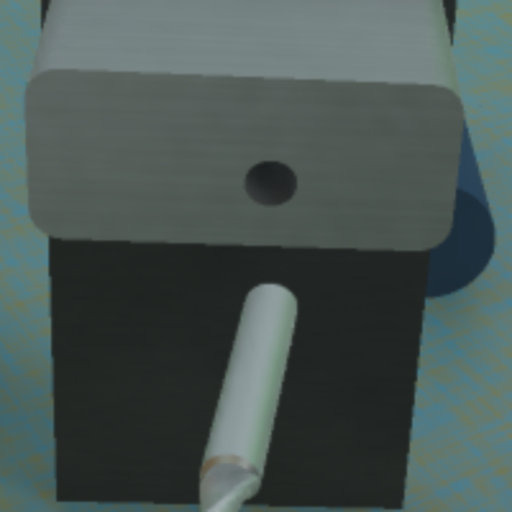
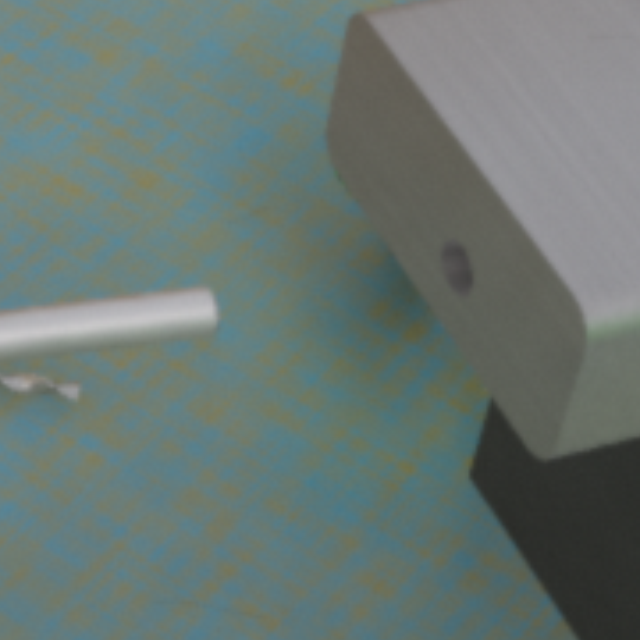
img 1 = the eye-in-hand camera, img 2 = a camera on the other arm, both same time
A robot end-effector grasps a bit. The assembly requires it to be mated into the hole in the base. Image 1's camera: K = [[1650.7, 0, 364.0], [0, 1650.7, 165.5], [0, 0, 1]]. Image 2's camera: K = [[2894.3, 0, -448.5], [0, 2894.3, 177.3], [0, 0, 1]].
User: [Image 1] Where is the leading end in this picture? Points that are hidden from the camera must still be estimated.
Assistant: (271, 303)

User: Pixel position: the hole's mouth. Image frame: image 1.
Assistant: (270, 183)

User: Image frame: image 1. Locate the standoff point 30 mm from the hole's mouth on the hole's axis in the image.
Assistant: (269, 321)

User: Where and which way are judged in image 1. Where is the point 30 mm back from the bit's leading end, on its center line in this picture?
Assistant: (230, 479)

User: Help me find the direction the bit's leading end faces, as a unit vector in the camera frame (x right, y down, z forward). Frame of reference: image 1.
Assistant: [0.08, -0.48, 0.87]

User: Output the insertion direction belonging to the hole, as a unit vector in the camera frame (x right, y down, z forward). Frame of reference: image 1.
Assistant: [-0.04, -0.50, 0.86]

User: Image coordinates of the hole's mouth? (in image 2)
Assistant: (456, 267)

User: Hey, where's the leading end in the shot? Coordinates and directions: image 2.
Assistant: (212, 310)

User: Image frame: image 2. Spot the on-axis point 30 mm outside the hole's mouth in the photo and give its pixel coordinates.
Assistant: (212, 326)

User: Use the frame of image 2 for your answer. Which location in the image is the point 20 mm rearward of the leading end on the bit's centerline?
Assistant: (36, 332)

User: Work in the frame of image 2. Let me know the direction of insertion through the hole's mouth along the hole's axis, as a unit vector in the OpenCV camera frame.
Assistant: [0.96, -0.21, 0.17]

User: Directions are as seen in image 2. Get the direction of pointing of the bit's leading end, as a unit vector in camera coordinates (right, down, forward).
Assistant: [0.99, -0.12, 0.08]

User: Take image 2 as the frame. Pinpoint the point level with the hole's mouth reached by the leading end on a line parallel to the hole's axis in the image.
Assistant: (461, 251)

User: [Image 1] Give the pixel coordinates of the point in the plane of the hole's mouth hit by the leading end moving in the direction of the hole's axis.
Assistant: (272, 165)

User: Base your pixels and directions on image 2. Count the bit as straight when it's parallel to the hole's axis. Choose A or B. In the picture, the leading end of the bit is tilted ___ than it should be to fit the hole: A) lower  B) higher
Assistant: A

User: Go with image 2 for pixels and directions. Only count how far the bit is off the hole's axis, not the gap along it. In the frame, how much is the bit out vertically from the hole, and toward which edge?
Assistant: 2 mm, toward the top edge

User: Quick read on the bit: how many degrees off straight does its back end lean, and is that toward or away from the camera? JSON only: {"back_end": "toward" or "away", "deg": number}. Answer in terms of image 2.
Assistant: {"back_end": "away", "deg": 4}

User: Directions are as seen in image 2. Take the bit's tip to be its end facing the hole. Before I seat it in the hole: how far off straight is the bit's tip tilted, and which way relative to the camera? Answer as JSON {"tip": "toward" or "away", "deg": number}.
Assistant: {"tip": "toward", "deg": 4}

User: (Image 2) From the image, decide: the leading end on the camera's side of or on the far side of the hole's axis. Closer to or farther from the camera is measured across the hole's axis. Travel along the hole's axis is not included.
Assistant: camera's side

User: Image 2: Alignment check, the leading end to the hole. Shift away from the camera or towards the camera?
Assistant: away
